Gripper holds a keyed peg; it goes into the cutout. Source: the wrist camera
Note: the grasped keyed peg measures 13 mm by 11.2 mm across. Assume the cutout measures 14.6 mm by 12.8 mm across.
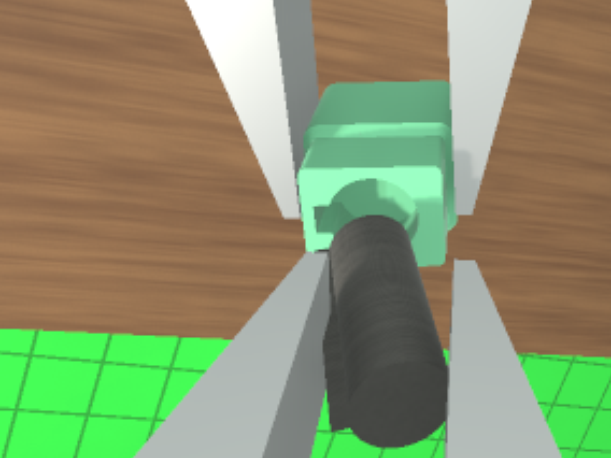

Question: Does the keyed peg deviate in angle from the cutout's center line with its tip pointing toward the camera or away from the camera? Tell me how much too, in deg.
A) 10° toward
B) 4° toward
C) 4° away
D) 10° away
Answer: C
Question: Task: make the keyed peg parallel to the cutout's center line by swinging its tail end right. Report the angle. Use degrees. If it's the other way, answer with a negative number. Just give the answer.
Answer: -14
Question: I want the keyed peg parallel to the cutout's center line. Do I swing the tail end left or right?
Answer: Left
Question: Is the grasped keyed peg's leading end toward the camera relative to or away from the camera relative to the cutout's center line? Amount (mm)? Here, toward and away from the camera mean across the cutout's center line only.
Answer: Away, 2.9 mm
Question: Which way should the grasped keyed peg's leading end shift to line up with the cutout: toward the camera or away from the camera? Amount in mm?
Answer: Toward, 2.9 mm
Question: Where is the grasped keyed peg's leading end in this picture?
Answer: [370, 250]
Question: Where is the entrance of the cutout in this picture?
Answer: [373, 218]
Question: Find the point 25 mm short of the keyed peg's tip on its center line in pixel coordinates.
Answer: [398, 391]
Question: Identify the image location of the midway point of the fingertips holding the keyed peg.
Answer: [390, 315]
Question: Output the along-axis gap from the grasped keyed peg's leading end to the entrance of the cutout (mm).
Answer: 3.1 mm
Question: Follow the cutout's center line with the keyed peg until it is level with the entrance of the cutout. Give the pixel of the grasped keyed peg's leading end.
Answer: [373, 236]
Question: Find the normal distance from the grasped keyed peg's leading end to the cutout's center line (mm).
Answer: 3.0 mm
